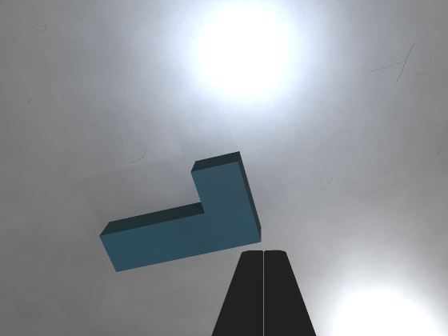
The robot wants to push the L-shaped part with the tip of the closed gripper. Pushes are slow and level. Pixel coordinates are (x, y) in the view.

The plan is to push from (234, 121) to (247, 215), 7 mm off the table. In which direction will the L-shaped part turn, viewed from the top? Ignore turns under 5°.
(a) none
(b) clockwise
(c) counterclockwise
b

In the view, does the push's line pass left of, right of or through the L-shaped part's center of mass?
Right of it
